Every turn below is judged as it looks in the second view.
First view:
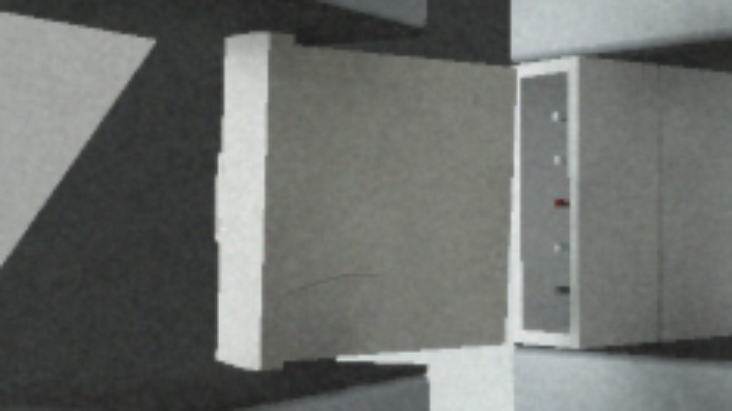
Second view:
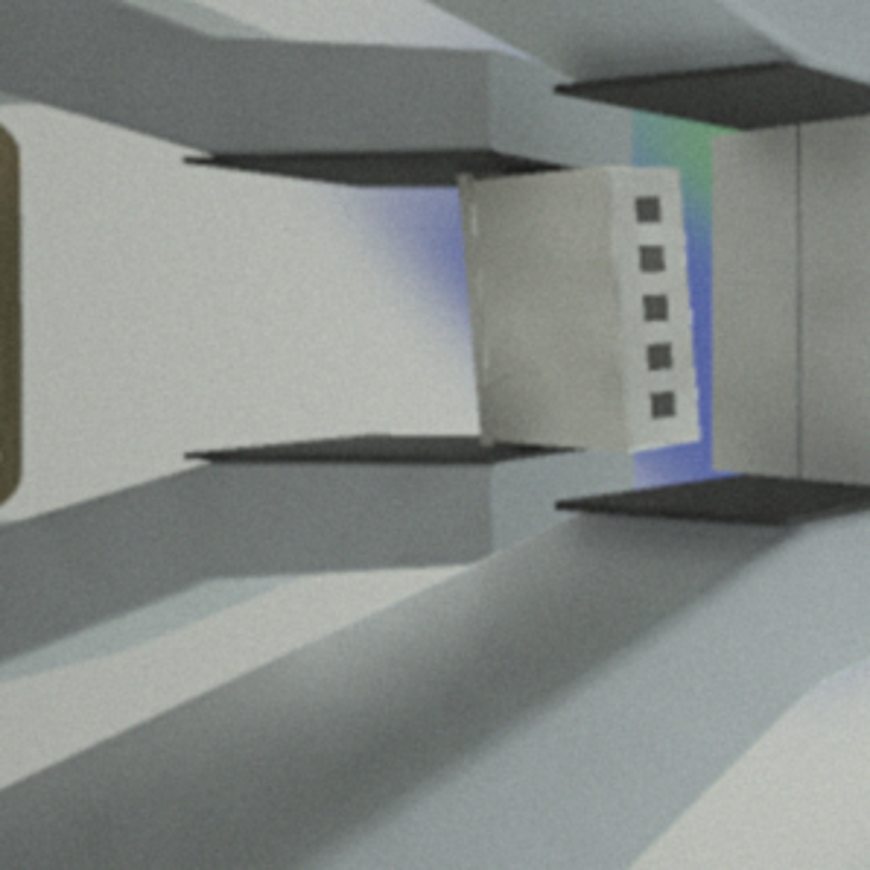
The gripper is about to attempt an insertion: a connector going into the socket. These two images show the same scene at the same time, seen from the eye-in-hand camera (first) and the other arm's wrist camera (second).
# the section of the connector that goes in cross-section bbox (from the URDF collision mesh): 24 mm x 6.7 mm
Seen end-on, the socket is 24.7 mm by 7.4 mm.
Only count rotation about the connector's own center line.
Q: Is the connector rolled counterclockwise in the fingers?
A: Yes
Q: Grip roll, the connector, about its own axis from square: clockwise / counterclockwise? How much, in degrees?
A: 5 deg counterclockwise
